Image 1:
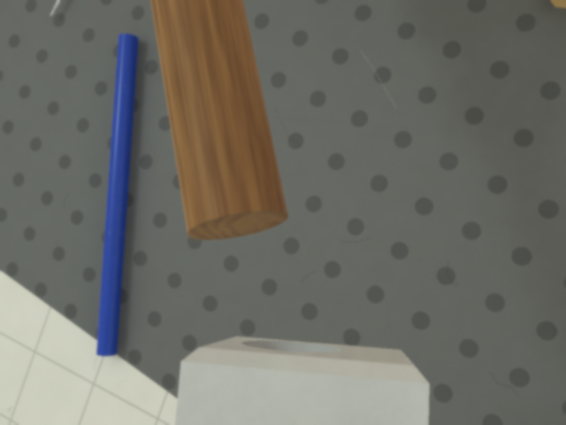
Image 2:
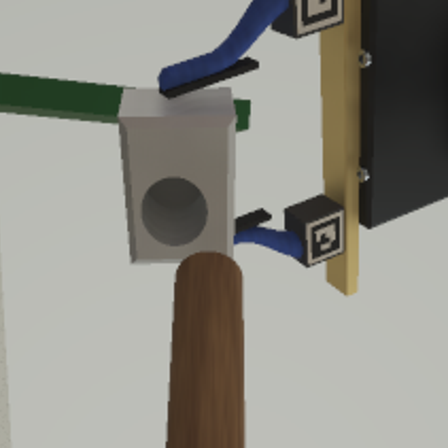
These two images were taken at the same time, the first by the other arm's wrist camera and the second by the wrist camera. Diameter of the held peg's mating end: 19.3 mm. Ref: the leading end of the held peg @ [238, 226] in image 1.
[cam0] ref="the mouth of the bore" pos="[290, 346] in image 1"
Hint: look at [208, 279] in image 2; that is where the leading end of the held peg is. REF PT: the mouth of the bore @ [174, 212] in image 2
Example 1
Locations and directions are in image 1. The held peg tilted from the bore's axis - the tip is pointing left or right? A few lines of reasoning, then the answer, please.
Tip at [238, 226]
30 mm back along its center line: [212, 84]
If it were straight, that would be at [250, 76]
The difference has a component of 38.6 px left
At about 4.98 px/mm, that's 38.6 / 4.98 = 7.8 mm
Its rear end leans asin(7.8 / 30) = 15° that way, so its tip points right
Answer: right
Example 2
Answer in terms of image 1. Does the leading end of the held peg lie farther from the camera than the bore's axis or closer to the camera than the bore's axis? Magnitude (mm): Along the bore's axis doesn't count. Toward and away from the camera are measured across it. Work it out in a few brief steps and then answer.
Image 1: tip at [238, 226], bore at [290, 346]
Image 2: tip at [208, 279], bore at [174, 212]
Let g be the gap along the axis, d the offset away from image 1's camera, and s the offset to the right in image 1
s ≈ -11.7 mm
In image 1 it looks 21.3 mm out along the axis: 1.0 g + 0.09 d + 0.01 s = 21.3
In image 2 it looks 9.9 mm across the axis (right is positive): -0.97 d - 0.23 s = 9.9
Solving: g = 22.1 mm, d = -7.4 mm
Answer: closer, 7.4 mm
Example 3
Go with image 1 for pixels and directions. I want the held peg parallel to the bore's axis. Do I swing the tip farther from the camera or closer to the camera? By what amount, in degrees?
farther, 6°
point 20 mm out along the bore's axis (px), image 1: [296, 245]
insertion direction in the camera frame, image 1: [-0.07, 0.99, -0.16]
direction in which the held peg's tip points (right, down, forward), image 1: [0.20, 0.95, -0.24]
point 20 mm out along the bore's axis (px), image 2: [174, 241]
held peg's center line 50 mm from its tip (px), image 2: [206, 420]
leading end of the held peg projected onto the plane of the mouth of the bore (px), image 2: [206, 246]
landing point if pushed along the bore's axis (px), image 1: [228, 345]
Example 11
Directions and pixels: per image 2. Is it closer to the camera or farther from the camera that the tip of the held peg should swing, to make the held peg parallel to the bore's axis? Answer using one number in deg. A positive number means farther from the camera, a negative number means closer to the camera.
16
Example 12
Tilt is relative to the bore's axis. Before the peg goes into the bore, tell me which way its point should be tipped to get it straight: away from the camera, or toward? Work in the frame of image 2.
Away
